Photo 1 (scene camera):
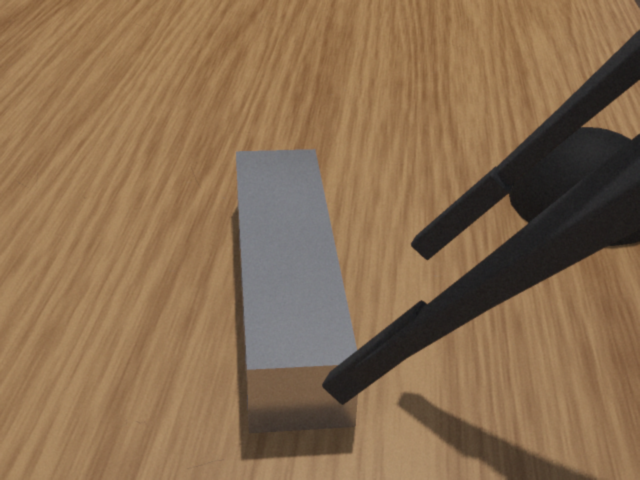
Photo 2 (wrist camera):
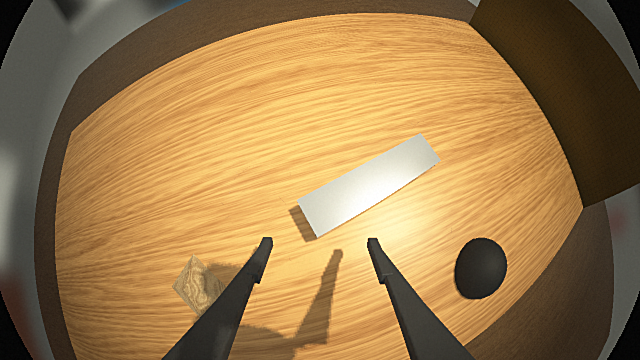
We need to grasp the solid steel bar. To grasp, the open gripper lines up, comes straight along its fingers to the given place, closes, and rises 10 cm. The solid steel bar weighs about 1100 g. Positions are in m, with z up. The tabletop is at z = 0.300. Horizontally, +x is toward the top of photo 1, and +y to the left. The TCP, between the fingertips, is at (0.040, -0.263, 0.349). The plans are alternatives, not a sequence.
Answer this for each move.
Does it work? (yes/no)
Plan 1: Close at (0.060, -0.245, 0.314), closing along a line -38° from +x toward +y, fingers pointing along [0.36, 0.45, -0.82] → no
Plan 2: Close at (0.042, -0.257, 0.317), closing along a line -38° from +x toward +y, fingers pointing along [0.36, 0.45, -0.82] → no
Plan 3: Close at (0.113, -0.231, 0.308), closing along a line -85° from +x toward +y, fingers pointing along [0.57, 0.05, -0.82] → yes
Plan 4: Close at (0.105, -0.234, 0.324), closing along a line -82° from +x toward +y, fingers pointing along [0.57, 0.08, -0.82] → yes
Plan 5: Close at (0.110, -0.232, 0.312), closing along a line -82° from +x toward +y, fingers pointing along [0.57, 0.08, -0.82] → yes
